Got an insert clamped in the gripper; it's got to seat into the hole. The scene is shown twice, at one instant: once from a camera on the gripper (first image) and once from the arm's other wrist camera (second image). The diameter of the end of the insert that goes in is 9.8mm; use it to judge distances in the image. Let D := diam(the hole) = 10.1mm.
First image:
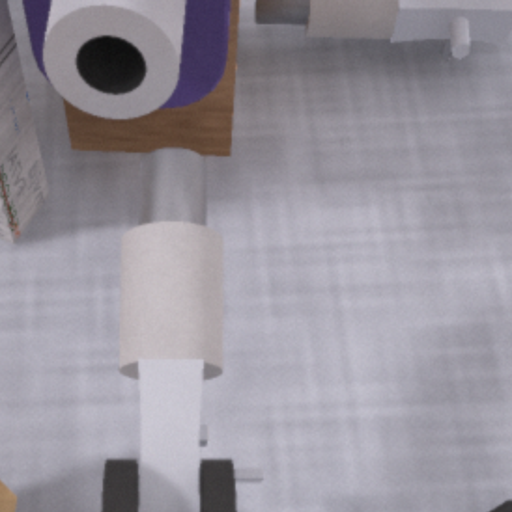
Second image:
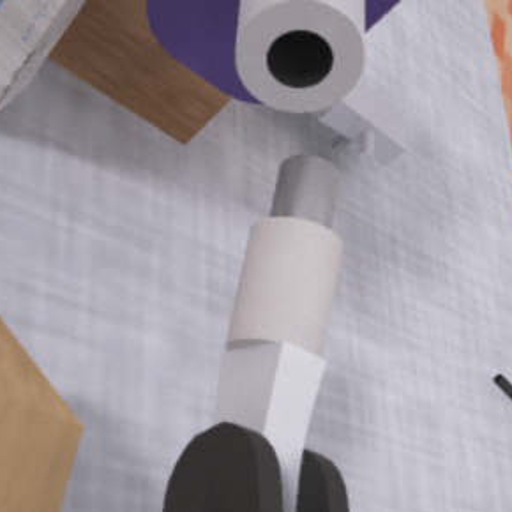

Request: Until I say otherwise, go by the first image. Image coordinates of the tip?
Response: (173, 163)
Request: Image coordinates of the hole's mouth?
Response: (111, 66)
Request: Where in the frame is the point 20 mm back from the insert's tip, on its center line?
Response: (171, 297)
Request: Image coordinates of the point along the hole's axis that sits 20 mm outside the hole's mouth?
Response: (96, 176)
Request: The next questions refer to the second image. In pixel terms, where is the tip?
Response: (310, 171)
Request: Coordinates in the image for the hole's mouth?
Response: (299, 60)
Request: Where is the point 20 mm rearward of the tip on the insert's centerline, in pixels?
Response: (286, 289)
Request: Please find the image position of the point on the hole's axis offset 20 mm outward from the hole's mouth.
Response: (295, 159)
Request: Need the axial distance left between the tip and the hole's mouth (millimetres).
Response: 10.3
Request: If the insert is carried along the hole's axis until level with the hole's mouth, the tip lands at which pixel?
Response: (311, 123)
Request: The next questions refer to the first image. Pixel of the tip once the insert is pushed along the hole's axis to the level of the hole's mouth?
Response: (178, 109)
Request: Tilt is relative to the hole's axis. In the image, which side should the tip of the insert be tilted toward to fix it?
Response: Right
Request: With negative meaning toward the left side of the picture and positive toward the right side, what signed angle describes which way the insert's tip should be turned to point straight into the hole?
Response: +5.4°
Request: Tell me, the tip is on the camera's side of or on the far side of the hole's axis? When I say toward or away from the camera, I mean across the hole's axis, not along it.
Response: Far side
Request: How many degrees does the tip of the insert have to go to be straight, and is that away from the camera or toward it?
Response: 16.6°, away from the camera
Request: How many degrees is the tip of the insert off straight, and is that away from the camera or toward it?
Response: 16.6°, toward the camera
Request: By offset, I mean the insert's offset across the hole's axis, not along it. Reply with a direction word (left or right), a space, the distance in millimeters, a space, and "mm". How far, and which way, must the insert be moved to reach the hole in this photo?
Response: left 10.4 mm
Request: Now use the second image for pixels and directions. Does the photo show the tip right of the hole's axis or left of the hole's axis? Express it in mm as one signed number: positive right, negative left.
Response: 2.2
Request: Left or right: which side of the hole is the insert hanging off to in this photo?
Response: right
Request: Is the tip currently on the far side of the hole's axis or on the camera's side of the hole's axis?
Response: Far side
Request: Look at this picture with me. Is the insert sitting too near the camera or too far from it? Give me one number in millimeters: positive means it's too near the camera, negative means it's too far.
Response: -11.8 mm
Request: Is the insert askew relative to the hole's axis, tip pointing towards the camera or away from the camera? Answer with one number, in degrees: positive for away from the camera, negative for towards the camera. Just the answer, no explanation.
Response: -15.1
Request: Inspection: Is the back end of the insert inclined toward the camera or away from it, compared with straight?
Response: The back end is inclined 15.1° away from the camera.
